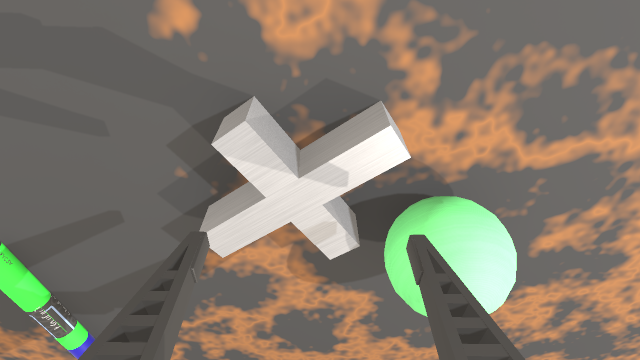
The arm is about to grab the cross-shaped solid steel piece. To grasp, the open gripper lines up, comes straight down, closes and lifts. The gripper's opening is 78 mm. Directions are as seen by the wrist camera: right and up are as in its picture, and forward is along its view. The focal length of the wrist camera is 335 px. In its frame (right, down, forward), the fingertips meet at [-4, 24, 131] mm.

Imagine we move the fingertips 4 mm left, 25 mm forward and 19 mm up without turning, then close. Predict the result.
It's held firmly, and lifts cleanly.

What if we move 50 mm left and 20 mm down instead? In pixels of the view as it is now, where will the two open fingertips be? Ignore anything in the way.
[79, 289] and [280, 291]

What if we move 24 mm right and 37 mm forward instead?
[282, 225] and [436, 228]

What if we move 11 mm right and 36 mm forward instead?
[255, 226] and [411, 228]
